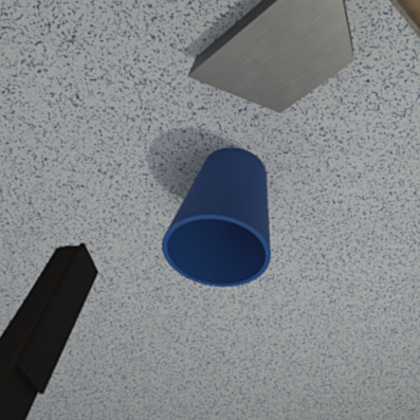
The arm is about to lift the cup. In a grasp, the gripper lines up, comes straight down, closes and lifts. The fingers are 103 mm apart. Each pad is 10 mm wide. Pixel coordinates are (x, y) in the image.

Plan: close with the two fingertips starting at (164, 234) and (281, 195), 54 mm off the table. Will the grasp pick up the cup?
Yes.
